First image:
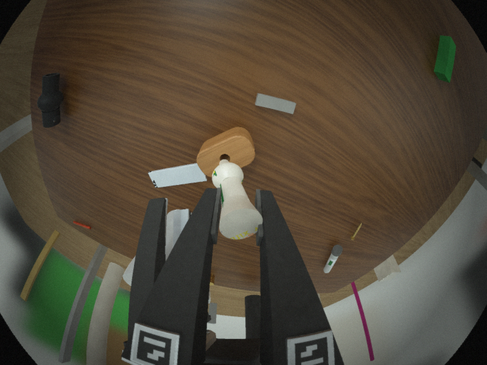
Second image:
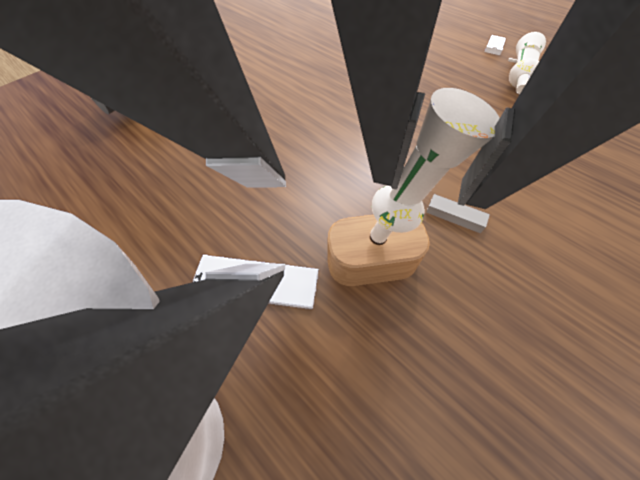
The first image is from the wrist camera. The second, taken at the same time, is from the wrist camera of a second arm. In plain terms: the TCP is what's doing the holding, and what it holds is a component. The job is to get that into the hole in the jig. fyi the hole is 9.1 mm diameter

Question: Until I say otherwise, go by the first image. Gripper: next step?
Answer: Swing the component's tail end 11 deg left and 6 deg to the far side, pivoting on its tip. Move the component 2.2 mm to the near side. Then guide it straight in.
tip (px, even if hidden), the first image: [224, 163]
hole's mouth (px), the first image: [224, 158]
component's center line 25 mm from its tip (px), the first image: [228, 178]
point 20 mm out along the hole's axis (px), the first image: [222, 171]
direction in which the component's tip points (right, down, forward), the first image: [-0.20, -0.51, 0.84]
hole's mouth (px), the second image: [378, 237]
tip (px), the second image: [378, 235]
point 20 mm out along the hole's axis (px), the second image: [385, 214]
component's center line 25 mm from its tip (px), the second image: [399, 205]
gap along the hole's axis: 4.8 mm
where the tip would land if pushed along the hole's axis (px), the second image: [376, 240]
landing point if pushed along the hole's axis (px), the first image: [224, 160]
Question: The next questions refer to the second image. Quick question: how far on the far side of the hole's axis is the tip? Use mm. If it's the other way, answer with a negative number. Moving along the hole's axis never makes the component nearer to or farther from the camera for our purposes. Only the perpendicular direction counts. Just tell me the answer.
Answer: -2.1
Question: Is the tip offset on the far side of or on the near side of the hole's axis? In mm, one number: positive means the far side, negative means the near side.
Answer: -2.1
